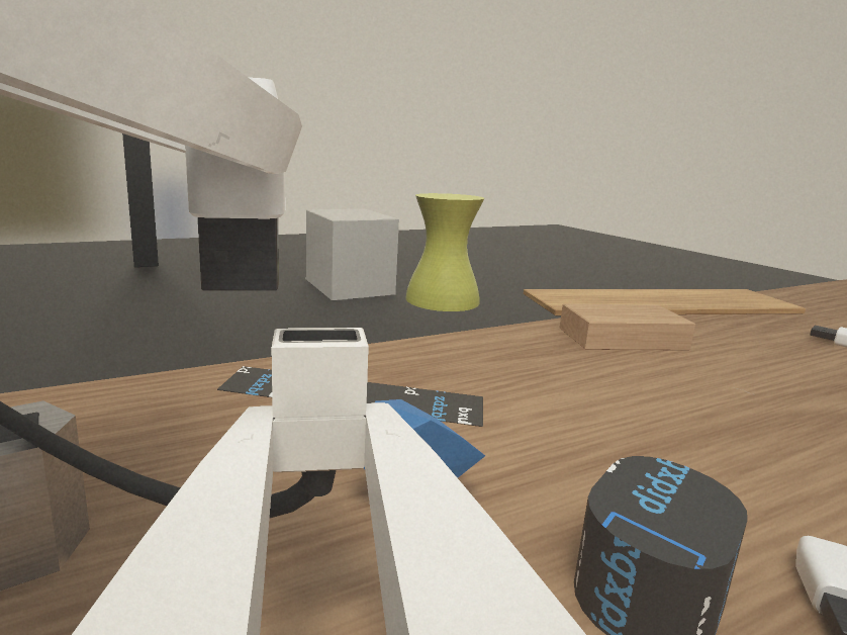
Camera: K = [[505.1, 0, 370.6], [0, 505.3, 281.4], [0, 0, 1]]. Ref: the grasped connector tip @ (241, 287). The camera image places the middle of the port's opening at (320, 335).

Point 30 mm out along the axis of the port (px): (321, 155)
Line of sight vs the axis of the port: 69°
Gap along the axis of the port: 8.5 mm
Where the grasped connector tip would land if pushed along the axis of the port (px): (243, 335)
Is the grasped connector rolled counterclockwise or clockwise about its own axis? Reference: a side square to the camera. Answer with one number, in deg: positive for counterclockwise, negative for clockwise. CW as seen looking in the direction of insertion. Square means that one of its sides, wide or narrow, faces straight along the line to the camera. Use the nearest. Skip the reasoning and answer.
-8
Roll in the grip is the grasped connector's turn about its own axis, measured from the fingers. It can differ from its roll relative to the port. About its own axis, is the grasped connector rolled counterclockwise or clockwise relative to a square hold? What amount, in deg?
Clockwise, 20°
